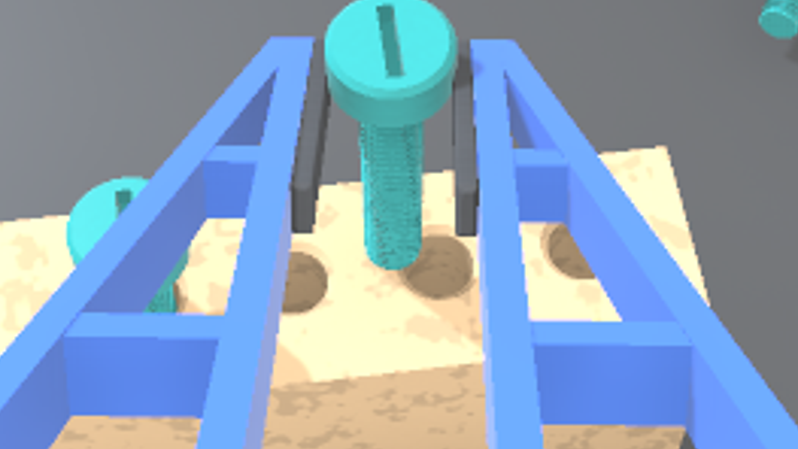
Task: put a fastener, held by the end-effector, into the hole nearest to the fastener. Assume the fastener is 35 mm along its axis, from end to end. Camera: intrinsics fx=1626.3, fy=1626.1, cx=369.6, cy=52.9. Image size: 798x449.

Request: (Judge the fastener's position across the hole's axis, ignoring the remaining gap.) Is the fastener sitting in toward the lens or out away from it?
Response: out

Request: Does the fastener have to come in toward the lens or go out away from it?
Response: in

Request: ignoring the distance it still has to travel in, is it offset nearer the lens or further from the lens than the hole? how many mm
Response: further from the lens, 1.6 mm

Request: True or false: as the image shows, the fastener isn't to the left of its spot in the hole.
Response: False

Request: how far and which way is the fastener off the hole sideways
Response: 4.7 mm left

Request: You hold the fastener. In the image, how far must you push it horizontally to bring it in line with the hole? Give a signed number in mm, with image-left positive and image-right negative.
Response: -4.7 mm
